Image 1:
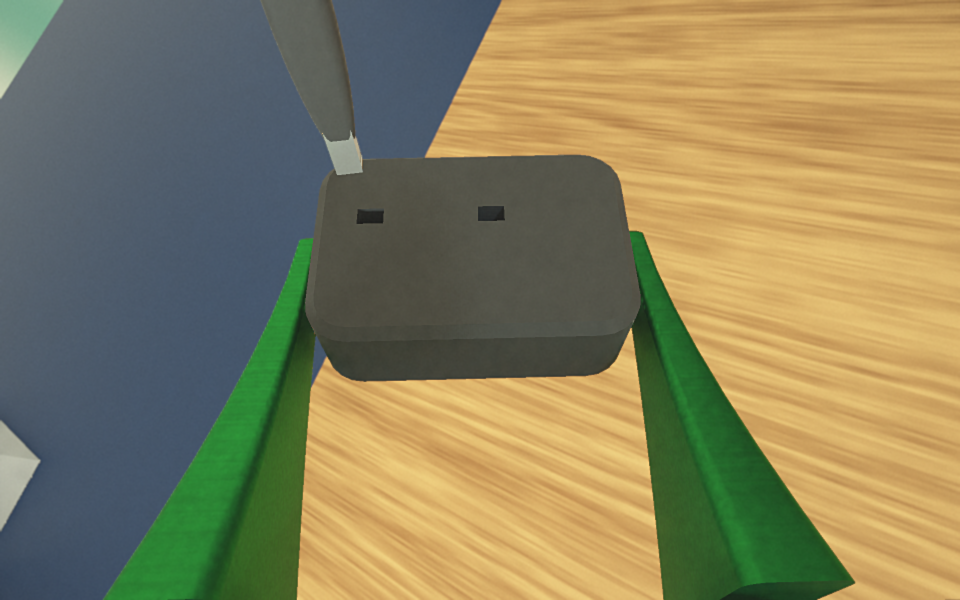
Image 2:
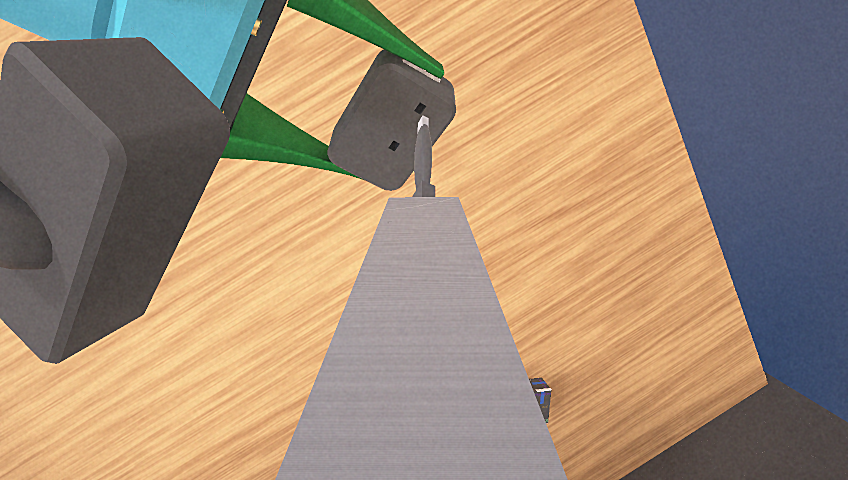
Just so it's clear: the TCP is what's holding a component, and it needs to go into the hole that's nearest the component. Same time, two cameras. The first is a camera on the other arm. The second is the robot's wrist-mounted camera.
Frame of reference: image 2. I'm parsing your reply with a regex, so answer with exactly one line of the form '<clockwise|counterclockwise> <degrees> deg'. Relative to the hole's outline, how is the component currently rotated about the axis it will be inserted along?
counterclockwise 5.7 deg
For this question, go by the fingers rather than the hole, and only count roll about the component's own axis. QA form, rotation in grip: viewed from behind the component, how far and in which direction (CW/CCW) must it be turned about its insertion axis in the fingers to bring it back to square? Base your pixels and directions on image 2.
27.9° CCW
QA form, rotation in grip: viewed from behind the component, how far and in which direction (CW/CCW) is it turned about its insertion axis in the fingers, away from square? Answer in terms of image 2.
27.9° CW
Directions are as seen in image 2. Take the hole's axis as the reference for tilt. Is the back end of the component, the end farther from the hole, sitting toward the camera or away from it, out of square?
Toward the camera
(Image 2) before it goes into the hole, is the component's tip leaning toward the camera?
no
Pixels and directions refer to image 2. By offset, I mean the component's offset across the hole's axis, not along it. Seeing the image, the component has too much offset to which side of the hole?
The right
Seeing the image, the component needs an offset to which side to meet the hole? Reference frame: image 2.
The left
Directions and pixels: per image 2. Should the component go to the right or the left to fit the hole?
It should go to the left.
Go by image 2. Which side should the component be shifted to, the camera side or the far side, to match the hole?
The far side, 0.8 mm.
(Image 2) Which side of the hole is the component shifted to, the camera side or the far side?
The camera side, 0.8 mm.
